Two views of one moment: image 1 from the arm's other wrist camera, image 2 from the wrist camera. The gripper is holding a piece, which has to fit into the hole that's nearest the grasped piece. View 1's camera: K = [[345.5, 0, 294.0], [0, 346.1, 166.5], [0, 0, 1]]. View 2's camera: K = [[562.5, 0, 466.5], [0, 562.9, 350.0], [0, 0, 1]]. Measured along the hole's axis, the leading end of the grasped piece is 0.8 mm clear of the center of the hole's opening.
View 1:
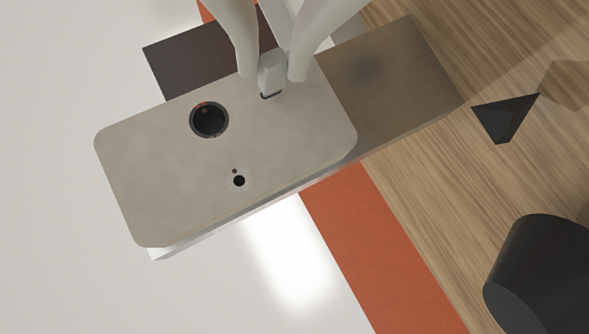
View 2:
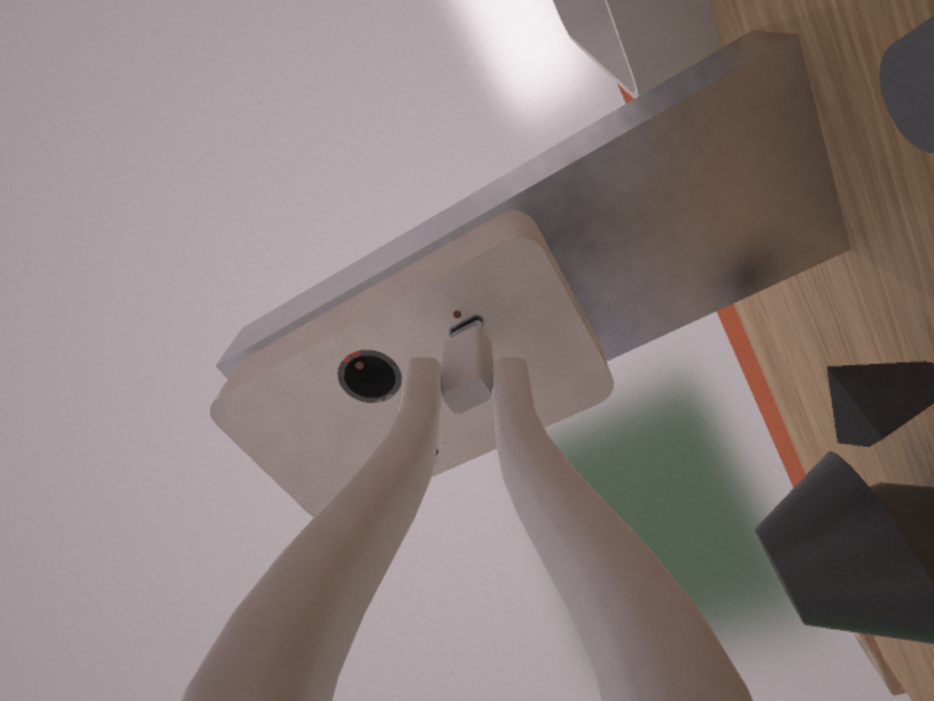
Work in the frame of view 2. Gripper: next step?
It's lined up and straight, so slide it straight in.
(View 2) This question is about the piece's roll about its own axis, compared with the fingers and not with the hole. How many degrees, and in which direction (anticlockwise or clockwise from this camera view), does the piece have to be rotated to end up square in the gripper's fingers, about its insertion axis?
30°, clockwise
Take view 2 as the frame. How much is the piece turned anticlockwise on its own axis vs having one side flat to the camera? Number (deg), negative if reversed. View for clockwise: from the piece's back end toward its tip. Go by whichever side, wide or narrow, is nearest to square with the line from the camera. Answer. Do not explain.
+30
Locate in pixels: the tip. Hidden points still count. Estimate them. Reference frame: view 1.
[271, 92]
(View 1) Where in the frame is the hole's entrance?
[271, 92]
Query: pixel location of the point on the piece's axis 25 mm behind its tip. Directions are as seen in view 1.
[273, 61]
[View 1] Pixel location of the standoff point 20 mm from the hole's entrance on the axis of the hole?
[272, 69]
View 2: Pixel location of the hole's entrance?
[466, 327]
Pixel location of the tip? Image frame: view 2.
[466, 330]
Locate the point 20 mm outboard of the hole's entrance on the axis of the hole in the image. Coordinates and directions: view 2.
[466, 373]
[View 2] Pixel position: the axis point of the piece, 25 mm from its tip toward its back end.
[466, 389]
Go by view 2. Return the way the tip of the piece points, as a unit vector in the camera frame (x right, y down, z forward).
[0.00, -0.51, 0.86]
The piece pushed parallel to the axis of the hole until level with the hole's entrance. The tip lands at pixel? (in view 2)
[466, 328]
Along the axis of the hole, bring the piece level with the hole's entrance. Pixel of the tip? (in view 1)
[271, 92]
